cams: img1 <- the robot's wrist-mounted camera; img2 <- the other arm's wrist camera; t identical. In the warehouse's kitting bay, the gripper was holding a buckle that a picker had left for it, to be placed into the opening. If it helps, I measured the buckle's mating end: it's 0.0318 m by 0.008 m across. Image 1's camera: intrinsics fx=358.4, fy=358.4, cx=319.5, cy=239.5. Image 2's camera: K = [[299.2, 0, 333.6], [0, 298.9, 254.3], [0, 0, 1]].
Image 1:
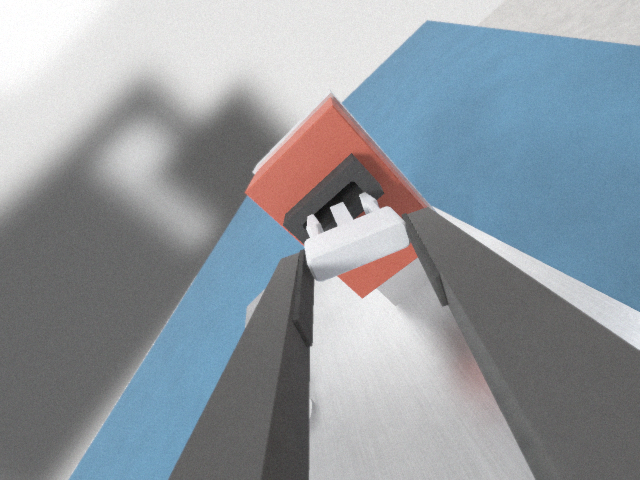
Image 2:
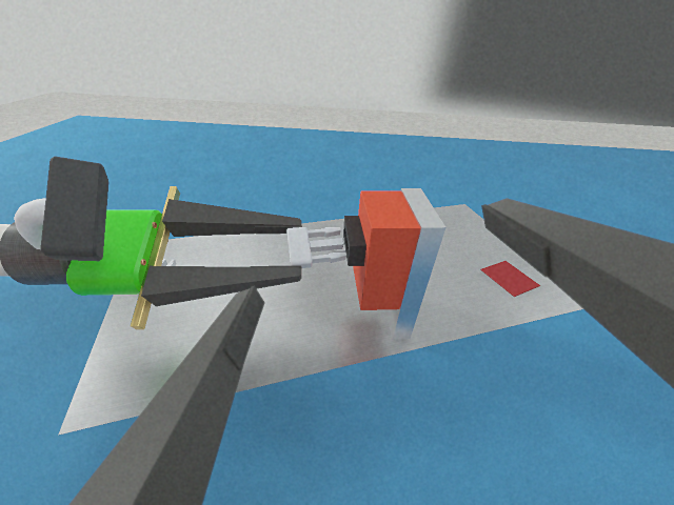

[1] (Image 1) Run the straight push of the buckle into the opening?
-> No. Tilt the buckle's back end 6° left and 4° away from the camera, pivoting on its leading end. Turn it 22° counterclockwise, as seen from its back end. Shift the buckle 3.0 mm left. Then push it straight in.
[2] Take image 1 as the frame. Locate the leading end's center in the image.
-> (339, 212)
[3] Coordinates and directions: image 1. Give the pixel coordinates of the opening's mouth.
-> (332, 209)
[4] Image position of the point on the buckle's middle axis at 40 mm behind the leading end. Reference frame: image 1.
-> (356, 245)
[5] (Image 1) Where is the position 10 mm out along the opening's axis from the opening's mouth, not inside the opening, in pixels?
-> (333, 218)
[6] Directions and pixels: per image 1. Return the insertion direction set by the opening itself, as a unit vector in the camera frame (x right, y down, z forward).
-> [0.00, -0.45, 0.89]
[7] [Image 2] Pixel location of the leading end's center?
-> (342, 243)
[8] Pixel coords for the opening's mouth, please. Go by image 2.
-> (346, 240)
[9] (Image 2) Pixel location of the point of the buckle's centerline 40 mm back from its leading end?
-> (296, 248)
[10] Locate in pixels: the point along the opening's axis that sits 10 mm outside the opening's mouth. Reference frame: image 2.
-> (334, 240)
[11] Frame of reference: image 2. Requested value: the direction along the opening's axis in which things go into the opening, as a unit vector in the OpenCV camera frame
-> [1.00, -0.01, 0.07]
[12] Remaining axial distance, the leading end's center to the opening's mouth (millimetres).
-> 3.0 mm
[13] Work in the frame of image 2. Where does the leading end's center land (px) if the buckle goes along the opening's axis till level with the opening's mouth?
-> (346, 243)
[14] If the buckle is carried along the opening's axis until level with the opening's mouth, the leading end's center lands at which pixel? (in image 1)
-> (338, 209)
